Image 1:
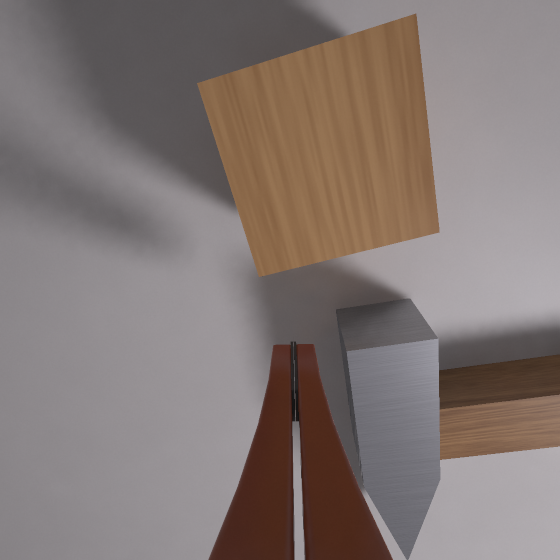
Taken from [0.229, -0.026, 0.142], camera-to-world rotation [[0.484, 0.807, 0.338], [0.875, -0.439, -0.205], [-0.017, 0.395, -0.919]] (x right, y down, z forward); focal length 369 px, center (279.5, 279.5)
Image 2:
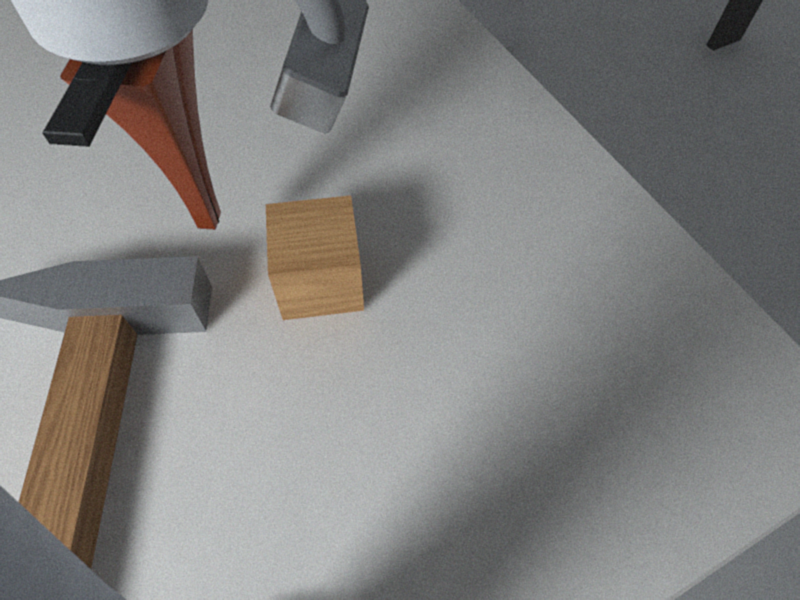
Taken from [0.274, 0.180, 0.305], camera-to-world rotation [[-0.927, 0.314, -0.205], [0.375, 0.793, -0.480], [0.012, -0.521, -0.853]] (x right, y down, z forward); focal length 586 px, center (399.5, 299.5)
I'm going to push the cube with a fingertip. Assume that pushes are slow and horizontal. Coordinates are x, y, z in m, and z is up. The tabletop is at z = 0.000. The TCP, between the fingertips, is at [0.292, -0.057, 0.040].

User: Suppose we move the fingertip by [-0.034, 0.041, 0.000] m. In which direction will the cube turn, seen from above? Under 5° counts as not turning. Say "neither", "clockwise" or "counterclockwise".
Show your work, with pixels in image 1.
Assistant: The push goes from [293, 355] to [368, 202].
In image 1, it goes mostly up.
The center of mass is at [318, 154]. Projected to the push's height, it's at [323, 159].
The push's line passes right of the center of mass.
Pushing up, right of the center of mass, turns it counterclockwise.
Answer: counterclockwise
